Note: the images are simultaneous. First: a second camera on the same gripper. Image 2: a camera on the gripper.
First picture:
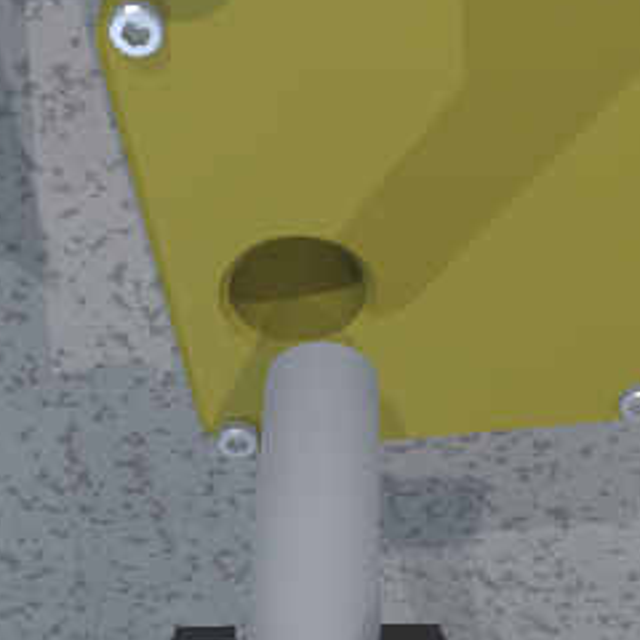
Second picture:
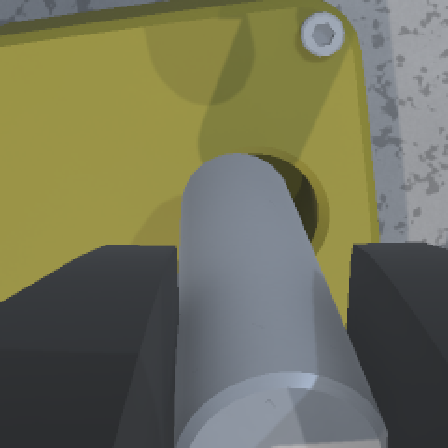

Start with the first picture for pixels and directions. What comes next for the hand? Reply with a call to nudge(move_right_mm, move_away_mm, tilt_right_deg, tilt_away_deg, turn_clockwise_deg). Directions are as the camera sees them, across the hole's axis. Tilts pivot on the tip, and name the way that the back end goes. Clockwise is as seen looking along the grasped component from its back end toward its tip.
nudge(-3.1, -4.9, 2, 0, 0)
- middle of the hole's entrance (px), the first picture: (298, 298)
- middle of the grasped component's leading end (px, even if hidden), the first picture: (322, 378)
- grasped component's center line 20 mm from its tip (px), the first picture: (318, 499)
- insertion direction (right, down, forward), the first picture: [-0.01, -0.68, 0.73]
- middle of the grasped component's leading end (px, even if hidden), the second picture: (235, 205)
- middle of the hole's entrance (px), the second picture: (256, 217)
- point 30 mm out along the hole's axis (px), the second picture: (264, 295)
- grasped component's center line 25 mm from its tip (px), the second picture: (247, 271)
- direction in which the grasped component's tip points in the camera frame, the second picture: [-0.04, -0.16, 0.99]
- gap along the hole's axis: 10 mm
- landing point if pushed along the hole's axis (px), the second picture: (235, 185)
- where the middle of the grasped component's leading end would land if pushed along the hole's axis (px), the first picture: (321, 325)
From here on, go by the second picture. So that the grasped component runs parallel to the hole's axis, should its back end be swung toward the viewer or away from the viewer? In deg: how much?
0 degrees
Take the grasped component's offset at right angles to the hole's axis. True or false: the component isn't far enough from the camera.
True
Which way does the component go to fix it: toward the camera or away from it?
Away from the camera, 5 mm.
